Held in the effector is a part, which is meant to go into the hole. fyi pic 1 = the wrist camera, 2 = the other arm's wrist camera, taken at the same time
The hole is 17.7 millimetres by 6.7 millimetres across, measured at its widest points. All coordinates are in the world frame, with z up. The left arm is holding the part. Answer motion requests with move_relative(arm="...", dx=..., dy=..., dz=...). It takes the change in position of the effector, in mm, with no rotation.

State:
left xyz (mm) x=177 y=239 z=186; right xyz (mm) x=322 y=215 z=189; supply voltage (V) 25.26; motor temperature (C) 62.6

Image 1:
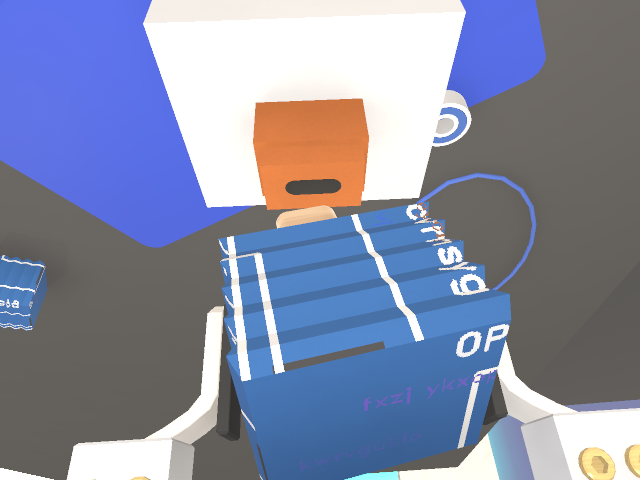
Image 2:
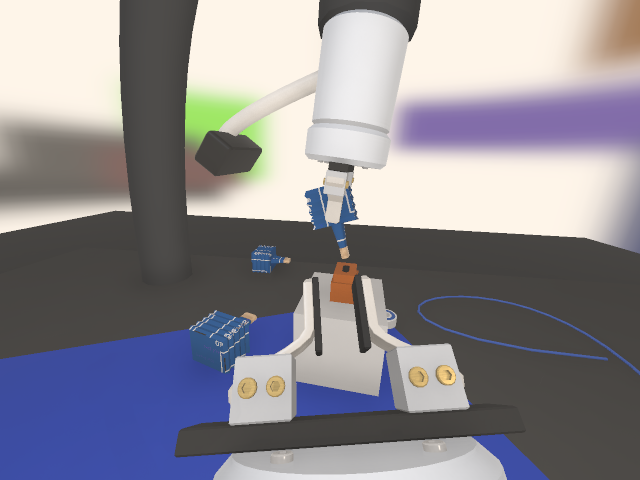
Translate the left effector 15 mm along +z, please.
move_relative(arm="left", dx=0, dy=0, dz=15)
